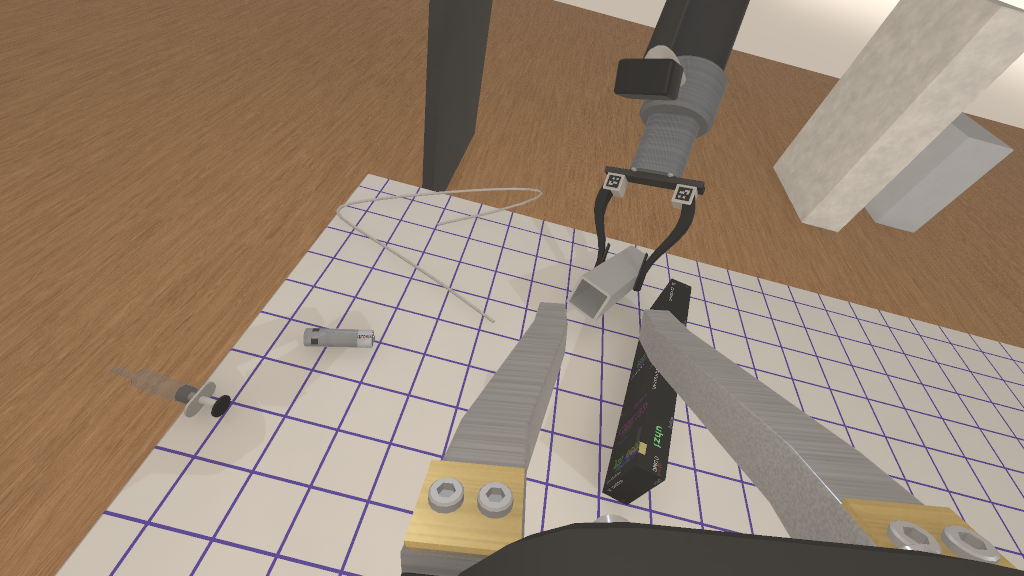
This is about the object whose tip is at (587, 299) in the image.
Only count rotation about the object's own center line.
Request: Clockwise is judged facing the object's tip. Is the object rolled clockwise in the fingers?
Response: yes

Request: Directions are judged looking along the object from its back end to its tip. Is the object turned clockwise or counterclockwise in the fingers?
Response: counterclockwise

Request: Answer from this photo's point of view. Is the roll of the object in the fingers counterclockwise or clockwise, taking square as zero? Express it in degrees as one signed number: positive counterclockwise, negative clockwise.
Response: -19
